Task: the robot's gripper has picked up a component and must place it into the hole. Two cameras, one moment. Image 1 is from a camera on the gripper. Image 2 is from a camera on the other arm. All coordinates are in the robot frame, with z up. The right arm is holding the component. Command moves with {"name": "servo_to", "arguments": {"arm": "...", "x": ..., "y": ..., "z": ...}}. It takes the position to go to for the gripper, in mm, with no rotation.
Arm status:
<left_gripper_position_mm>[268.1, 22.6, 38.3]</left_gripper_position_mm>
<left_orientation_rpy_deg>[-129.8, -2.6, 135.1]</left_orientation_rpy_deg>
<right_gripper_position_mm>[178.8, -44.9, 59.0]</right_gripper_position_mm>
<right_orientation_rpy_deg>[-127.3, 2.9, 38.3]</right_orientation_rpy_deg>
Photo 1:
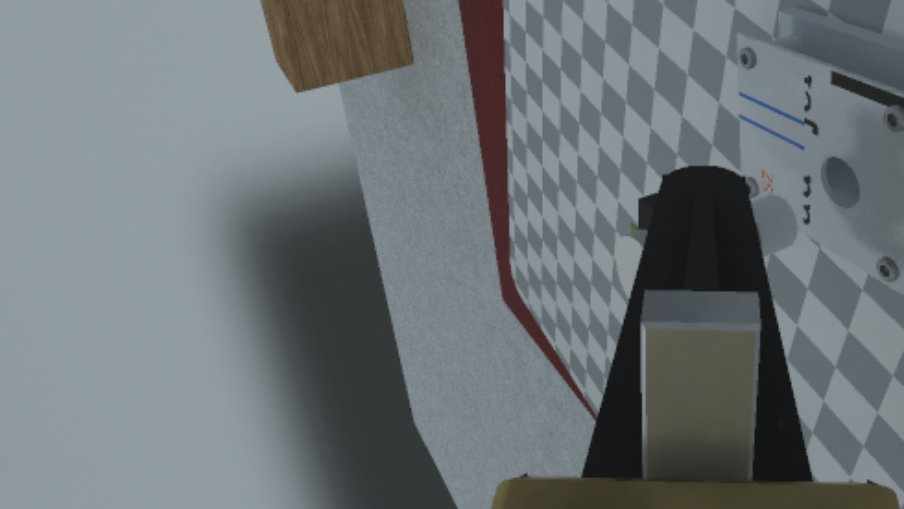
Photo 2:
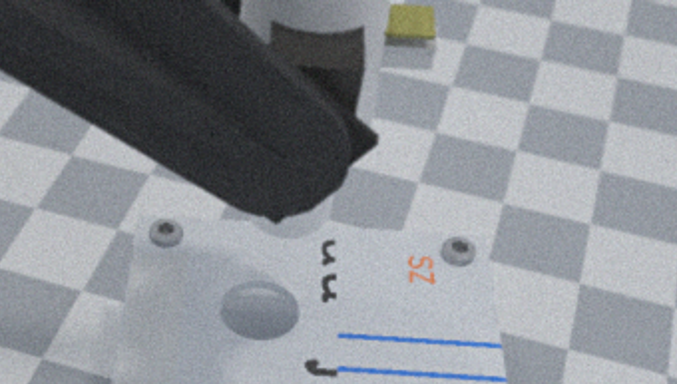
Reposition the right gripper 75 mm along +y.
{"name": "servo_to", "arguments": {"arm": "right", "x": 178.8, "y": 30.1, "z": 59.0}}
